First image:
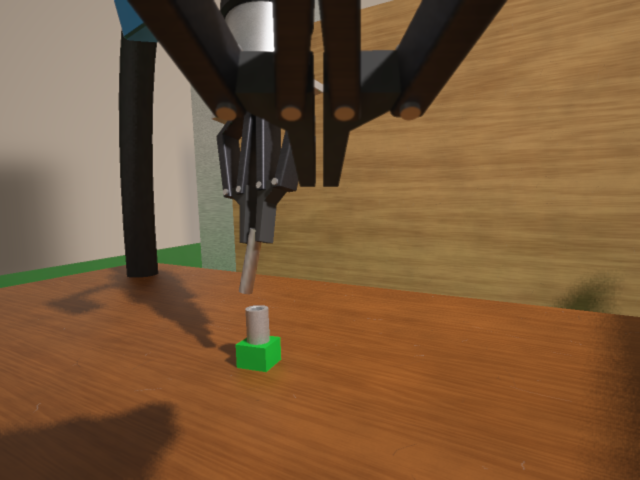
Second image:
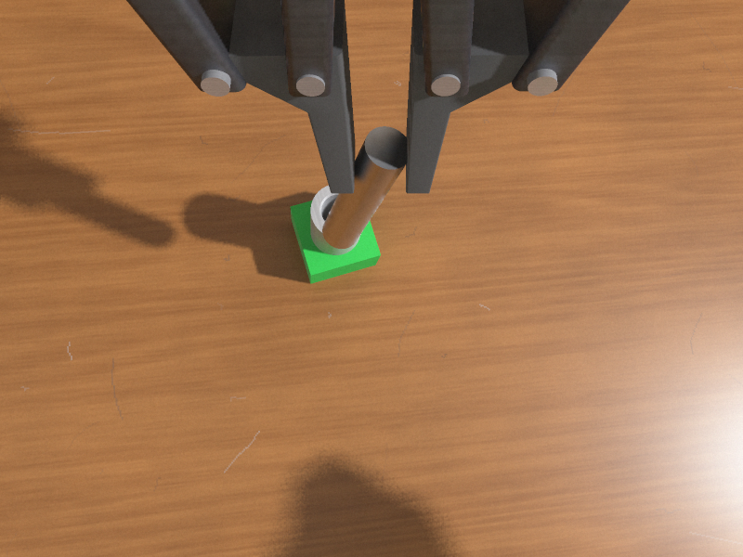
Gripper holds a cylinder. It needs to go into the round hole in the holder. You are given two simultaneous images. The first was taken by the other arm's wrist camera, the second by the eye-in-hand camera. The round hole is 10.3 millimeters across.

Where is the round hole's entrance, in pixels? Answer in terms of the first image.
[256, 308]
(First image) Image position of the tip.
[245, 292]
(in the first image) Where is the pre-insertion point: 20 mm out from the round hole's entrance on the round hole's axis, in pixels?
[255, 281]
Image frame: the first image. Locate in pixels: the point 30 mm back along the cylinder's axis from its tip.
[253, 250]
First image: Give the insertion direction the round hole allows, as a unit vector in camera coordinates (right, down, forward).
[0.03, 0.99, 0.13]
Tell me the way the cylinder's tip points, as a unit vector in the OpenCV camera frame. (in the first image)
[-0.19, 0.97, 0.12]
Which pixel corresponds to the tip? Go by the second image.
[340, 231]
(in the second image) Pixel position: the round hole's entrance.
[339, 210]
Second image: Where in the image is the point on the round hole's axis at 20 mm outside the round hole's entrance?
[342, 190]
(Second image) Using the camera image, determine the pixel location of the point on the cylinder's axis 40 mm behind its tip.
[380, 160]
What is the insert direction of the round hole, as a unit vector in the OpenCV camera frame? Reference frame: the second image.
[-0.10, 0.17, 0.98]
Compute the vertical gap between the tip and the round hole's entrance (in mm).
14.1 mm
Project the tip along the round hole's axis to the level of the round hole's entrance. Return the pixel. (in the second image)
[338, 243]
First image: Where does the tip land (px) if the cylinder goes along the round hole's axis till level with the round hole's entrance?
[246, 311]
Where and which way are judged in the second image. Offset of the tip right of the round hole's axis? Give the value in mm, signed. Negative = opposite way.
-0.2
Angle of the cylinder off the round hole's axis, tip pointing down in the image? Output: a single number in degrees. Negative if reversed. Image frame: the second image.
9
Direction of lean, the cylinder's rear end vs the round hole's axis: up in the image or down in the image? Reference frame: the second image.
Up
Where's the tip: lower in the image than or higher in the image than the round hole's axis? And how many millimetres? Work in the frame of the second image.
Lower, 9.8 mm
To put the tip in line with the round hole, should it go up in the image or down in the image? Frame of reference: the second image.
Up
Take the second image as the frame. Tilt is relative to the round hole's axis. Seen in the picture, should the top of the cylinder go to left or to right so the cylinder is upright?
left
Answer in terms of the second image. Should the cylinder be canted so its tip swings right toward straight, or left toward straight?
Right
